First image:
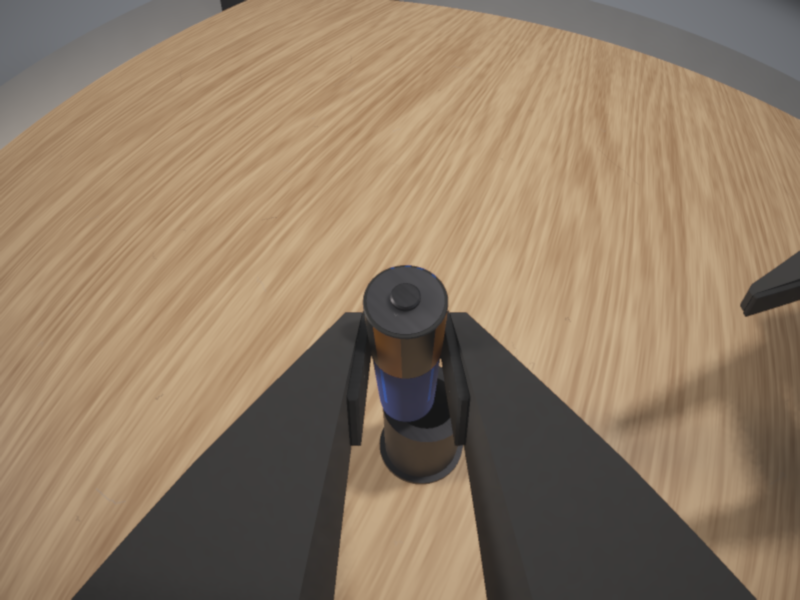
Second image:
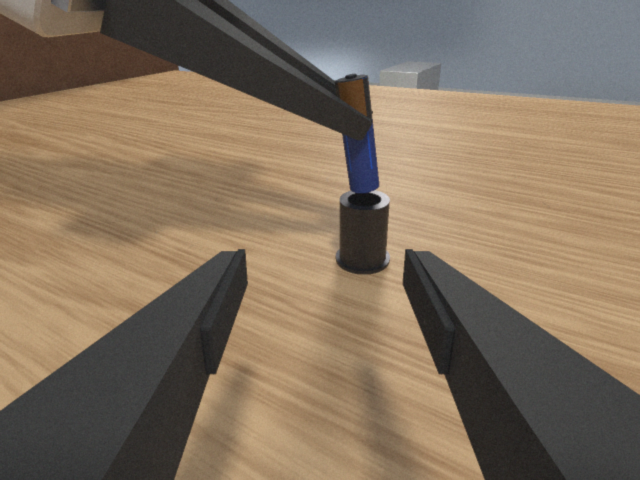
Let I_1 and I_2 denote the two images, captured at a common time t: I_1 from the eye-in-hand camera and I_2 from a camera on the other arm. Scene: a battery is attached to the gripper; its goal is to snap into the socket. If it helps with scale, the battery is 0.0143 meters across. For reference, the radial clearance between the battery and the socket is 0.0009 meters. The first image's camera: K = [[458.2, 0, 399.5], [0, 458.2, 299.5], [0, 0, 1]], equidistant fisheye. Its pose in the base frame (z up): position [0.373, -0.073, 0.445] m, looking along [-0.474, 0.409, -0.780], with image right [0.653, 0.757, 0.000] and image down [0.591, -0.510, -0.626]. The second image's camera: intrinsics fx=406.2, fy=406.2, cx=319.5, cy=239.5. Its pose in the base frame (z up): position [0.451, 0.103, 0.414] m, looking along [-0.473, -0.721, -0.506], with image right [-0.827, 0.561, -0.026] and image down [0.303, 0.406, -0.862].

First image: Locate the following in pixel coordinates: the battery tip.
[406, 395]

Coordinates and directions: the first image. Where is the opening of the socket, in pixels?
[426, 401]

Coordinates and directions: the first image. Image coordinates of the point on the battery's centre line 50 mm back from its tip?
[405, 299]

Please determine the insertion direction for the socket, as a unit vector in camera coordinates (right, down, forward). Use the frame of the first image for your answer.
[0.00, 0.63, 0.78]

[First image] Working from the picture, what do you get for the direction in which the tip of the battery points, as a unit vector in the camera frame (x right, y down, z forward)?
[0.02, 0.51, 0.86]

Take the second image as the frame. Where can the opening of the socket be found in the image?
[364, 199]

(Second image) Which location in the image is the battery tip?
[364, 187]

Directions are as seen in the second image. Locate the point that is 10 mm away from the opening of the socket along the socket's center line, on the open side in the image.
[365, 179]

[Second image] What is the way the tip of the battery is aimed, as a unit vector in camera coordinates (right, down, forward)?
[0.17, 0.87, 0.47]

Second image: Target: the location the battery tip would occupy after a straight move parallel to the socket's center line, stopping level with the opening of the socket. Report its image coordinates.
[364, 194]

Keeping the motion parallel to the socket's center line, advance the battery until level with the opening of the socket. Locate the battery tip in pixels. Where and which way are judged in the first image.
[406, 401]

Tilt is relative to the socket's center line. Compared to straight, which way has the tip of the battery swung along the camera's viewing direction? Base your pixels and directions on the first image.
Away from the camera

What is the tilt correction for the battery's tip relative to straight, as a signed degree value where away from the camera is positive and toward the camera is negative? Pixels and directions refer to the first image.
-8°

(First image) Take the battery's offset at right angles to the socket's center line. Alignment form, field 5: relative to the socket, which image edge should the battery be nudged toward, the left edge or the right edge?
Right edge

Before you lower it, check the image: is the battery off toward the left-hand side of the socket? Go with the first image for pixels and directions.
Yes
